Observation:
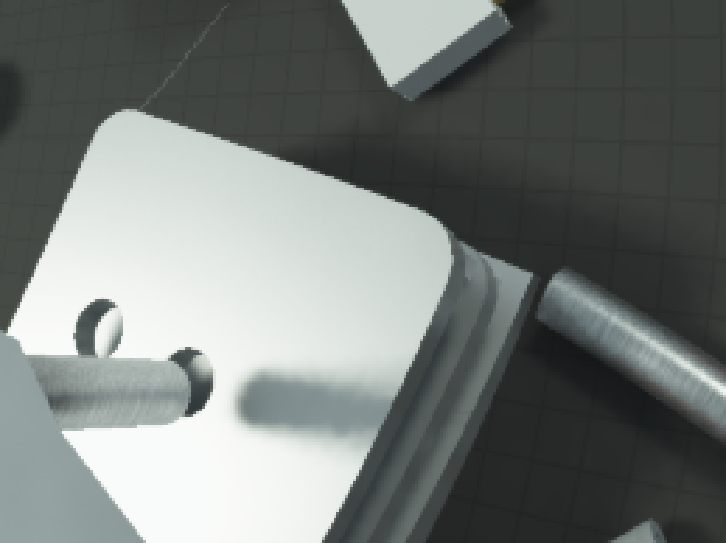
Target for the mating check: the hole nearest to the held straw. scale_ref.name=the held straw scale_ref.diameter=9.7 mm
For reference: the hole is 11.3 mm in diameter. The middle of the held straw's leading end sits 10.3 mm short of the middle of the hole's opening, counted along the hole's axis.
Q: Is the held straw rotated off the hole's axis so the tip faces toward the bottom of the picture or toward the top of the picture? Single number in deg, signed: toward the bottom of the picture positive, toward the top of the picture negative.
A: -8

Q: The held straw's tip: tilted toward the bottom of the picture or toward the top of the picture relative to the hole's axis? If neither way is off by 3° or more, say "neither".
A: Up

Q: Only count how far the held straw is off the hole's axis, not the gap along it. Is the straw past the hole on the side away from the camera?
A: No

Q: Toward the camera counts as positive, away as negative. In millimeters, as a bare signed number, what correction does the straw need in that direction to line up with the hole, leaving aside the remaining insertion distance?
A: -3.9

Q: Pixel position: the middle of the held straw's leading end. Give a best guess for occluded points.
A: (162, 392)

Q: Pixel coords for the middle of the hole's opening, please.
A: (184, 383)

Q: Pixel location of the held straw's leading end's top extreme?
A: (167, 359)

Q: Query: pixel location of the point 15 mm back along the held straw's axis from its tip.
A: (98, 393)

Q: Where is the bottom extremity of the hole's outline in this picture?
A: (176, 418)

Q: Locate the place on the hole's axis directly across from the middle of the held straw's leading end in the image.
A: (145, 373)

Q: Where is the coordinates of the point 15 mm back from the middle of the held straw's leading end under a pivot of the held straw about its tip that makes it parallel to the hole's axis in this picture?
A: (97, 377)

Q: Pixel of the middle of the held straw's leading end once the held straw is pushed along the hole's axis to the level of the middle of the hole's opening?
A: (201, 401)
